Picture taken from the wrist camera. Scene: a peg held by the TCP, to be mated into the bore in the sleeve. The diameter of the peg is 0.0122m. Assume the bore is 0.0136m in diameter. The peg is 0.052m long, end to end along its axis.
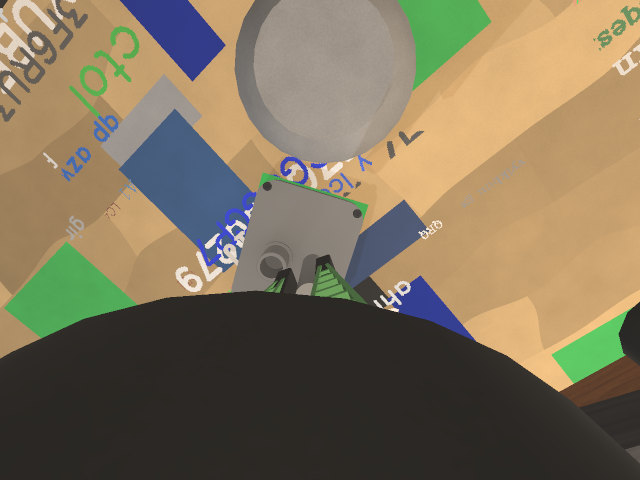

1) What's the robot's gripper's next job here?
Move the peg 22.4 mm left and 11.1 mm away from the camera. Then guide it straight in.
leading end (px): (313,264)
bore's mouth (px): (271,267)
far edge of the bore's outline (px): (268,277)
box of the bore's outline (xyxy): [259, 256, 282, 278]
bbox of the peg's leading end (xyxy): [302, 254, 323, 274]
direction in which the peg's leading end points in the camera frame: [0.01, -0.19, 0.98]
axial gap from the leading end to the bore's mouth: 6.4 mm
